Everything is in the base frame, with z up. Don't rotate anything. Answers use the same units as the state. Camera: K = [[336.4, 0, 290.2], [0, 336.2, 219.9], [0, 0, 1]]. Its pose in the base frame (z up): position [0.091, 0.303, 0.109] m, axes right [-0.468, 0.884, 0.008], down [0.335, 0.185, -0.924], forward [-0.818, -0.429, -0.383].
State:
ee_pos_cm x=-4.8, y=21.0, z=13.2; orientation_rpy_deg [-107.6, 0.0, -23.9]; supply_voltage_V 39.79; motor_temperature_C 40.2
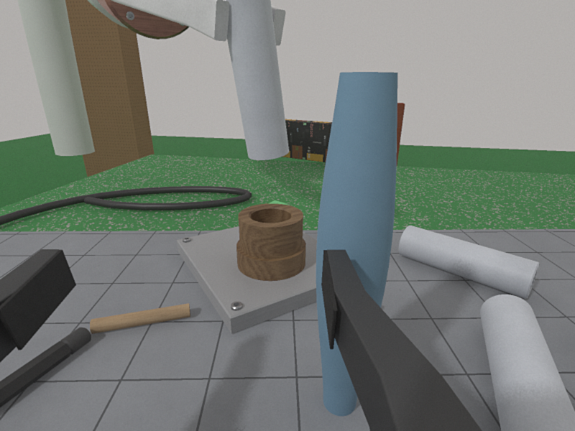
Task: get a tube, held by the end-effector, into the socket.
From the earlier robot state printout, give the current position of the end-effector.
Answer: x=-4.8, y=21.0, z=13.2
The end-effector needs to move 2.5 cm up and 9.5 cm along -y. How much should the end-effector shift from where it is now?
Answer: x=0.0, y=-9.5, z=2.5
